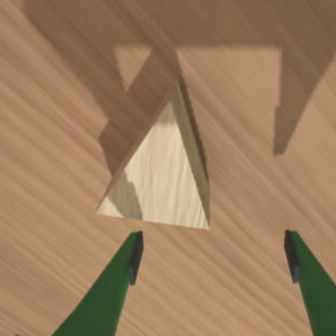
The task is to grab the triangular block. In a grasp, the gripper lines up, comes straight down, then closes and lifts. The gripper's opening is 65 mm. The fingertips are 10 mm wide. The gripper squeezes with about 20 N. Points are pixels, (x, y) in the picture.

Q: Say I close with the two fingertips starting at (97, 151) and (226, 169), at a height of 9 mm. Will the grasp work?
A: Yes
